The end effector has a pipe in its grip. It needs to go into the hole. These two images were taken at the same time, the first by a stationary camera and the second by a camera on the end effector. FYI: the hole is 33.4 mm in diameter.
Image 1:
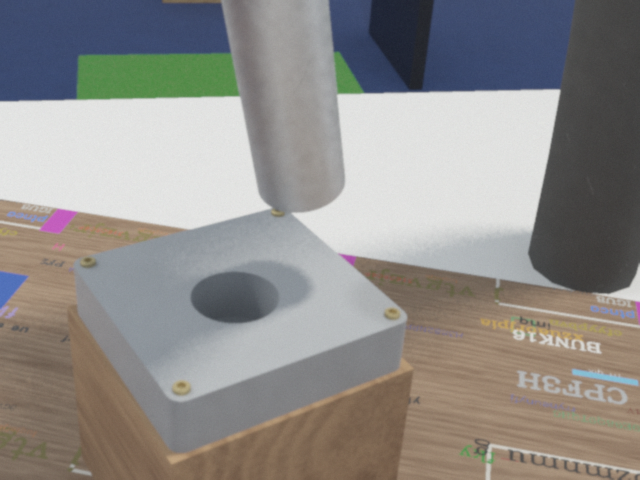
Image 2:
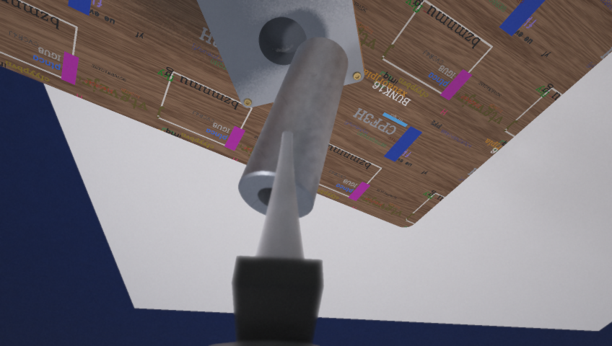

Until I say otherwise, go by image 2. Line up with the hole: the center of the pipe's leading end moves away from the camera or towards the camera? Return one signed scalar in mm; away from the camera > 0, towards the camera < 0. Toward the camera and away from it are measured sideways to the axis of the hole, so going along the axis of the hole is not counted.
4.8
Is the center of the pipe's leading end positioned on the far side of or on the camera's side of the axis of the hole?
camera's side
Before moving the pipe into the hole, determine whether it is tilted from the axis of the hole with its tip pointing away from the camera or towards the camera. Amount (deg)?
towards, 9.9 degrees
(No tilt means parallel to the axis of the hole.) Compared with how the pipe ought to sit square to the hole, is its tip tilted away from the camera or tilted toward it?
Toward it
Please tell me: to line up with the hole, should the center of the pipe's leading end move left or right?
left
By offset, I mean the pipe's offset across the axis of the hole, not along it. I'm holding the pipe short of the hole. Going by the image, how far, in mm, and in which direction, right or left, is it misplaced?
24.7 mm, right
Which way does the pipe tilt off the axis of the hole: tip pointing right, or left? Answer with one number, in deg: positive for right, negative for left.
12.3
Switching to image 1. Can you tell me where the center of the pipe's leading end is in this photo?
x=301, y=182
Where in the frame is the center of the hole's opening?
x=235, y=296
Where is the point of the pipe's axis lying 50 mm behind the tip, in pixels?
x=284, y=66
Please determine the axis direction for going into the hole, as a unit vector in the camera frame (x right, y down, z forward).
[-0.06, 0.85, 0.53]
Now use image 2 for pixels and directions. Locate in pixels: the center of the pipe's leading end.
x=321, y=62
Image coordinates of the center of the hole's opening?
x=282, y=42
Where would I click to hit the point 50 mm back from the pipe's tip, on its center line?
x=302, y=117
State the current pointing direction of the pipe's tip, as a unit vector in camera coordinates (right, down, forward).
[0.21, -0.75, 0.63]
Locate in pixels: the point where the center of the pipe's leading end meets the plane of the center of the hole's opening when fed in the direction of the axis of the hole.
x=318, y=36
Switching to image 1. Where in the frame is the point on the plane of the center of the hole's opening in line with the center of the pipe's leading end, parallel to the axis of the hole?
x=295, y=282
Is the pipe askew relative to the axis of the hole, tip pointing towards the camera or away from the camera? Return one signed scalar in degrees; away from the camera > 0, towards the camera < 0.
12.7
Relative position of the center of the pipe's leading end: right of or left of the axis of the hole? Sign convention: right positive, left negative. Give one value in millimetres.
22.6
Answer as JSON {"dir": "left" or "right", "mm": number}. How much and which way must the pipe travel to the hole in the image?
{"dir": "left", "mm": 22.6}
